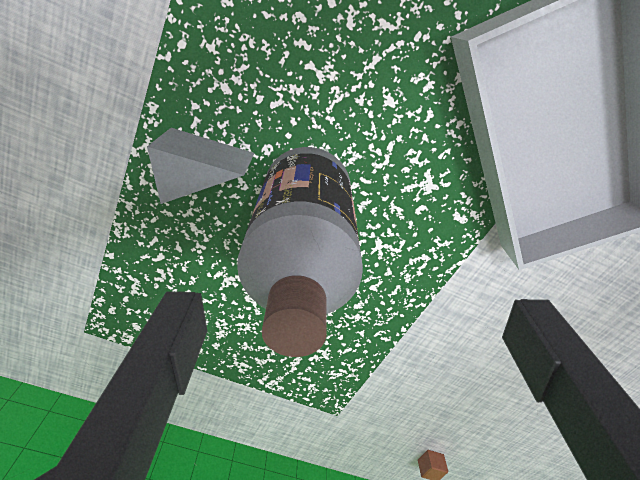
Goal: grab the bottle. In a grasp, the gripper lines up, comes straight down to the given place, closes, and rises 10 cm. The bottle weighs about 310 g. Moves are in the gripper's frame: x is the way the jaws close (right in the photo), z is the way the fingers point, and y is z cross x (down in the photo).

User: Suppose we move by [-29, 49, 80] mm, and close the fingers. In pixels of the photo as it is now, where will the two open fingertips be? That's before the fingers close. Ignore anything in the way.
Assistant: [201, 279] and [360, 283]

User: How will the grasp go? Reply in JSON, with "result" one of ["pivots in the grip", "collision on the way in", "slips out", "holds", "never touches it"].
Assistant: {"result": "holds"}

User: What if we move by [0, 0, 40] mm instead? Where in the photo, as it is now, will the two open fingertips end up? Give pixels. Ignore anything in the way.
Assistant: [235, 235] and [461, 240]

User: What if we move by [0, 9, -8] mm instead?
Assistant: [201, 360] and [510, 367]
